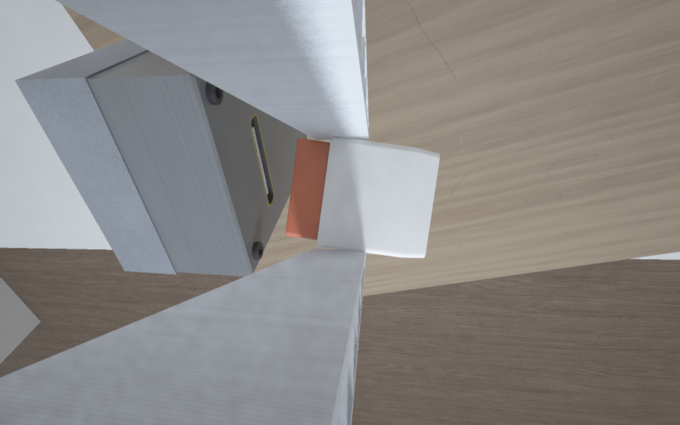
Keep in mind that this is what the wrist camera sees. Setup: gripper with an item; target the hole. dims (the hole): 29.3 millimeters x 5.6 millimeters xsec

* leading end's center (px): (292, 187)
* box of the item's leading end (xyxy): [285, 138, 298, 235]
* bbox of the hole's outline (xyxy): [251, 116, 273, 203]
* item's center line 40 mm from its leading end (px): (426, 205)
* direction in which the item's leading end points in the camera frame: [-0.99, -0.13, -0.04]
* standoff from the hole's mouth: 10.7 mm
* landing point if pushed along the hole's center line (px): (257, 186)
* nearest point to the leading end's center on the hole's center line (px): (296, 162)
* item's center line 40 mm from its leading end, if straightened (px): (433, 189)

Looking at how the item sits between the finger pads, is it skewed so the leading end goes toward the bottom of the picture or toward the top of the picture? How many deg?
up, 6°

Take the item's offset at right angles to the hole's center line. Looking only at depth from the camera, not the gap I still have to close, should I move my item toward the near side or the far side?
Toward the far side.

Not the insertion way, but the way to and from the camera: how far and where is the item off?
4.8 mm too close to the camera

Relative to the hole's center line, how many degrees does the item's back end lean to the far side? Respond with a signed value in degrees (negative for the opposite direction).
12

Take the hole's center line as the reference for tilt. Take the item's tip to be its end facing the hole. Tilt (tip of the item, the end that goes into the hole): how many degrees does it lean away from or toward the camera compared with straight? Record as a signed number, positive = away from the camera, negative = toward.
-12°

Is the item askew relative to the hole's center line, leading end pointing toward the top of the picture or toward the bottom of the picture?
up

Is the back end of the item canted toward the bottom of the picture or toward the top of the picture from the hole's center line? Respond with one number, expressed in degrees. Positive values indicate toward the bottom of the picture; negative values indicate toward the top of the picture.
7

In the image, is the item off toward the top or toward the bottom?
Bottom

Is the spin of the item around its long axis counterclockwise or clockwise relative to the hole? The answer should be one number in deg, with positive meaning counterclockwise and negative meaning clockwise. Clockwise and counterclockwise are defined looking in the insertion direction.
-34

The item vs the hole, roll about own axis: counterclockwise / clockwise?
clockwise
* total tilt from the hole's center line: 14°
